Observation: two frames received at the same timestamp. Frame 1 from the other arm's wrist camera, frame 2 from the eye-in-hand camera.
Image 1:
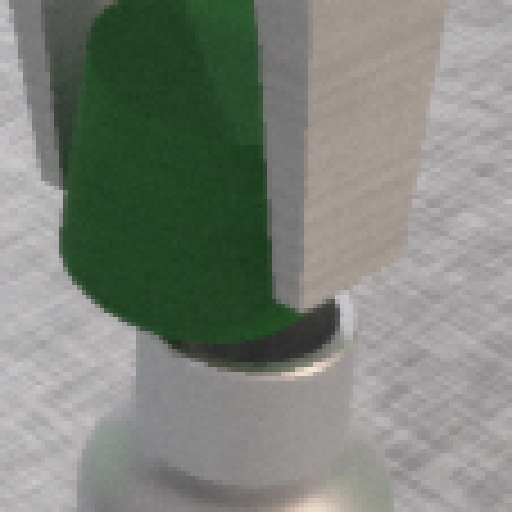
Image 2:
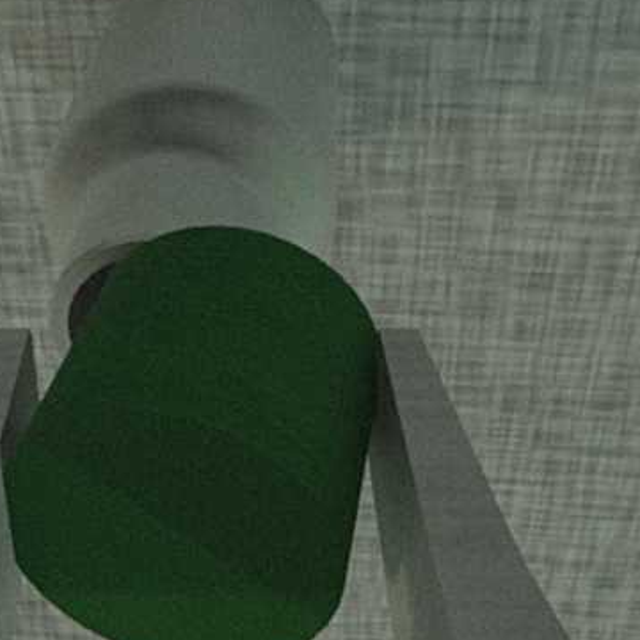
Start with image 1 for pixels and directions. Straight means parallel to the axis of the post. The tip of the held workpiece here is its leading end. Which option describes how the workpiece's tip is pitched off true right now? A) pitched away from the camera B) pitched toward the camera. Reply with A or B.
A

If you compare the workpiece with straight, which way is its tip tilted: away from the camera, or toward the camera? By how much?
Away from the camera, 5 degrees

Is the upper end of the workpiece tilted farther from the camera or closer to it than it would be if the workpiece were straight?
closer

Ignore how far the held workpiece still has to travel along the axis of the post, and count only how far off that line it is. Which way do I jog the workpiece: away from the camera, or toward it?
toward

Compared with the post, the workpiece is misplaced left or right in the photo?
Left

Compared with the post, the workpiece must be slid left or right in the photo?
Right

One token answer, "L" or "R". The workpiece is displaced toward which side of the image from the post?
L

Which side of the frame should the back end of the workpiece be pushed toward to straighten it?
Left

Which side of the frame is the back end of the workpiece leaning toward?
Right

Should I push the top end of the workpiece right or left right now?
Left
